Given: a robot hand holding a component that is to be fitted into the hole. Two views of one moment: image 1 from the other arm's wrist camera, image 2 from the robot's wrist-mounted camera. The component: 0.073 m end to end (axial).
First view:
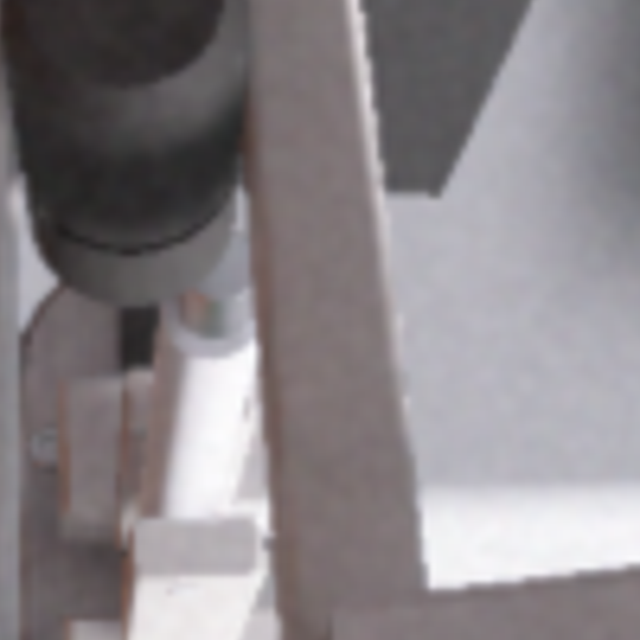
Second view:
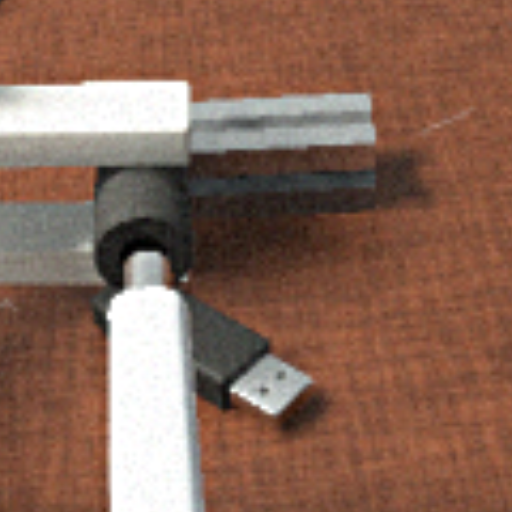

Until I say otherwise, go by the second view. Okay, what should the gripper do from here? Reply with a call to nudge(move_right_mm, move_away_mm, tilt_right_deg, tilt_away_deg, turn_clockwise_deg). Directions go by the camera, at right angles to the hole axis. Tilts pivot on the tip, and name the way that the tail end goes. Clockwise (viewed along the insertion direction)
nudge(-0.4, 5.1, -1, -2, 0)
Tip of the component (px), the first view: [220, 263]
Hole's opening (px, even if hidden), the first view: [131, 216]
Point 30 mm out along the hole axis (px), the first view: [138, 387]
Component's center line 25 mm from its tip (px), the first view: [197, 390]
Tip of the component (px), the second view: [147, 268]
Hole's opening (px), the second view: [143, 257]
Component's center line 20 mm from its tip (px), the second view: [153, 409]
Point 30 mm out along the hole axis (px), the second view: [147, 452]
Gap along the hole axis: 9 mm
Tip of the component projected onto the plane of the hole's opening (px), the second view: [146, 219]
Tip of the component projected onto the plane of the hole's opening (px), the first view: [224, 204]

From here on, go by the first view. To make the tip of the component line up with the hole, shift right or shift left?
Left

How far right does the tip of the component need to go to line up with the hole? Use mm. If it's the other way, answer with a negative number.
-5
